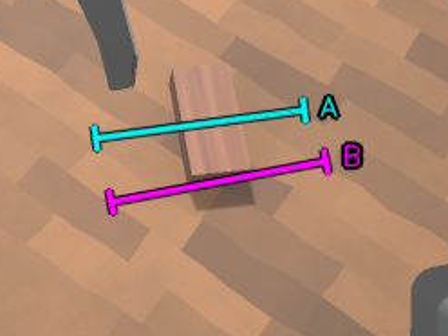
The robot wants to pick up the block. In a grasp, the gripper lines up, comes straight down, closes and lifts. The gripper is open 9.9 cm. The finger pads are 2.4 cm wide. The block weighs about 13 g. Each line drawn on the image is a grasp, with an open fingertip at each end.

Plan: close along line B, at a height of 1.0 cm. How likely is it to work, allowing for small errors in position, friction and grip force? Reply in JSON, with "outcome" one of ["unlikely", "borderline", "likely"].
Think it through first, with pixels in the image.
Open fingertips: (111, 202) and (325, 161)
Way in: clear.
The fingers overlap it by 0.4 cm from their tips.
Width at the pads: 2.7 cm
Once gripped, the pads press on it head-on.
Weight: about 13 g
Center of mass: (208, 124), 2.4 cm horizontally from the middle of where it's gripped
The pads can hold that.
Answer: {"outcome": "likely"}
